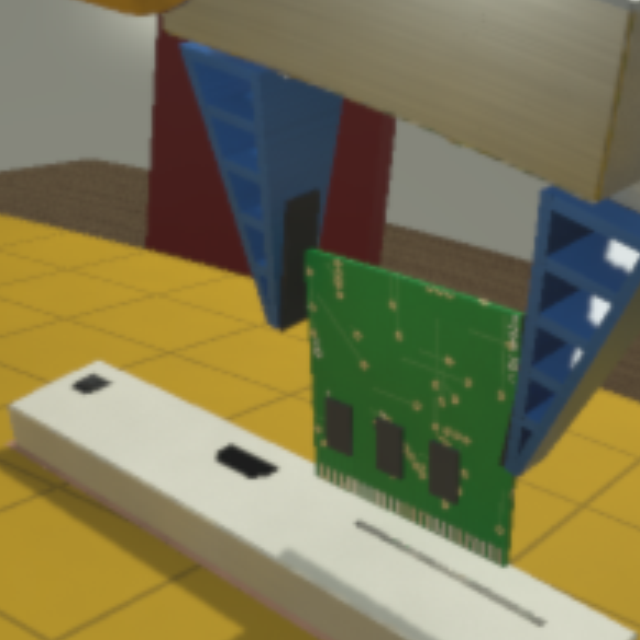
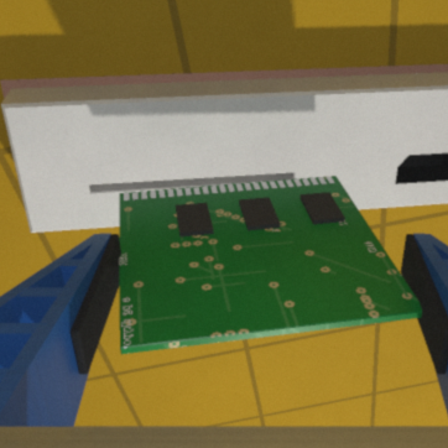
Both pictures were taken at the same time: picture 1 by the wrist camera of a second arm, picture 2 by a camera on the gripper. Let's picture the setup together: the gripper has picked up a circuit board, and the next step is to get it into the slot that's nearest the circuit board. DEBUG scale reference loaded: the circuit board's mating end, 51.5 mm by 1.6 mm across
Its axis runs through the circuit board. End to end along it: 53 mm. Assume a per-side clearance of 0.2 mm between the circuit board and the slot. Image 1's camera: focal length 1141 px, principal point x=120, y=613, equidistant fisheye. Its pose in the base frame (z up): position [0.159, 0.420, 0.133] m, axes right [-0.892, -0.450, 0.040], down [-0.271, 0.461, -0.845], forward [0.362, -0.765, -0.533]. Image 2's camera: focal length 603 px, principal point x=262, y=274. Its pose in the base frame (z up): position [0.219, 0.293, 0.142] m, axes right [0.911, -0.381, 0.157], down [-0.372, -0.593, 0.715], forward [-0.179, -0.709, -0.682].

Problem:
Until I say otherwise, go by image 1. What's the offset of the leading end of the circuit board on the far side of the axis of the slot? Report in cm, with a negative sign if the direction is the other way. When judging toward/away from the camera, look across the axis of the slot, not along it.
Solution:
+0.22
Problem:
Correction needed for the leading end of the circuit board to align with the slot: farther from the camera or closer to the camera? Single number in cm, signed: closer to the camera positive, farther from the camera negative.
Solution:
+0.22
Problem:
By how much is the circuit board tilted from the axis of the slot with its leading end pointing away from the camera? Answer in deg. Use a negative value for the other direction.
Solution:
-3
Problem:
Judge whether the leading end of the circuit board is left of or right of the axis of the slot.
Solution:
Left
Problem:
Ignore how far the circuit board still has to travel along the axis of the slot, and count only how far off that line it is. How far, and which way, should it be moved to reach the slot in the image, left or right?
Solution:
8.5 mm right
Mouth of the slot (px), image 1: x=445, y=570
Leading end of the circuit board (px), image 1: x=407, y=518
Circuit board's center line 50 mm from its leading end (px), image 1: x=408, y=295
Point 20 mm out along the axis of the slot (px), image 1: x=448, y=493
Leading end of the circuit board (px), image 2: x=230, y=186
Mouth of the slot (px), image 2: x=194, y=182
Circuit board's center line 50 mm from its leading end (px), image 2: x=274, y=319
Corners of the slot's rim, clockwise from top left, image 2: x=89, y=185, x=293, y=172, x=293, y=180, x=91, y=192
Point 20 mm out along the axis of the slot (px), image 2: x=200, y=218
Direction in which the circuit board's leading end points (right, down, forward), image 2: [-0.19, -0.57, 0.80]
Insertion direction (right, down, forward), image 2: [-0.16, -0.53, 0.83]
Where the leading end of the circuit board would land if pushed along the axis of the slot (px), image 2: x=225, y=167
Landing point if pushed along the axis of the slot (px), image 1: x=406, y=562
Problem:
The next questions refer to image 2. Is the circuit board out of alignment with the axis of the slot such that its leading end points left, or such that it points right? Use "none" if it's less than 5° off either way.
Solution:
none
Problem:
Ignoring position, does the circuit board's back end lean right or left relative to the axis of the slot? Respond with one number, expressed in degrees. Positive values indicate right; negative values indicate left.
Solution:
+1
